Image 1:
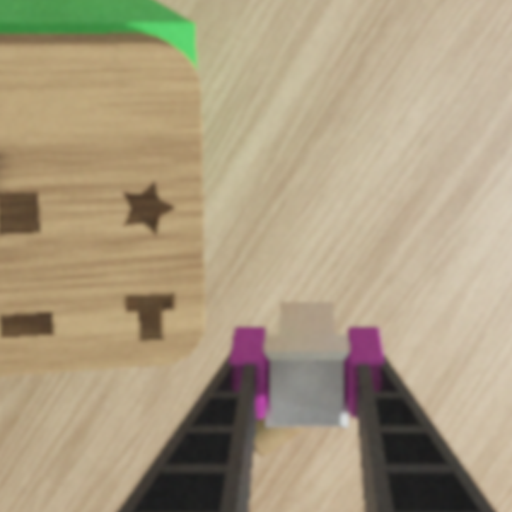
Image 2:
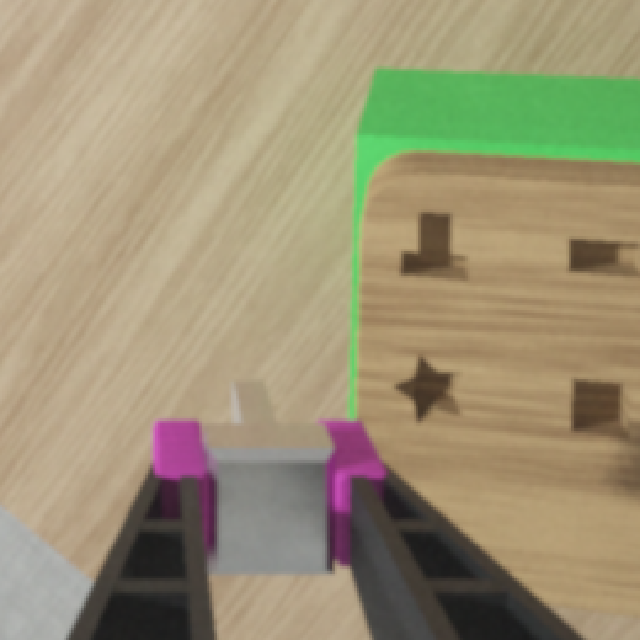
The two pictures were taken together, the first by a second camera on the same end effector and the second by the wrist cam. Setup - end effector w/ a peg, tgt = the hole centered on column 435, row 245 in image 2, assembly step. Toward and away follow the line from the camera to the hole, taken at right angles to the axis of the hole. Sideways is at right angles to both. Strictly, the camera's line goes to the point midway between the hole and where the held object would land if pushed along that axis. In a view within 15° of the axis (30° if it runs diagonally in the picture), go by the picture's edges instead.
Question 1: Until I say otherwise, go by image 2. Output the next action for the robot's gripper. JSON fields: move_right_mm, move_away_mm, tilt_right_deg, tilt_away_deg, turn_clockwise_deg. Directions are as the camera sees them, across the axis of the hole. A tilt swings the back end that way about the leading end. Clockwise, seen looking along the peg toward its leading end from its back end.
{"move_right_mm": 22.3, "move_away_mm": -15.2, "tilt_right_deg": -13, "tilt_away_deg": 4, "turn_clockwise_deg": 1}
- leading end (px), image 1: (306, 326)
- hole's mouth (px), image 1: (150, 317)
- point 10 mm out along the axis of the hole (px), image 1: (155, 333)
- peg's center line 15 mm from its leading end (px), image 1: (306, 360)
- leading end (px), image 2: (248, 416)
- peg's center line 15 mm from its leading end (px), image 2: (260, 465)
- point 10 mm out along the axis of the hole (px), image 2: (436, 261)
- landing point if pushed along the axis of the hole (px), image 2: (286, 307)
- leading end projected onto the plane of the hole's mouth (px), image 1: (259, 257)
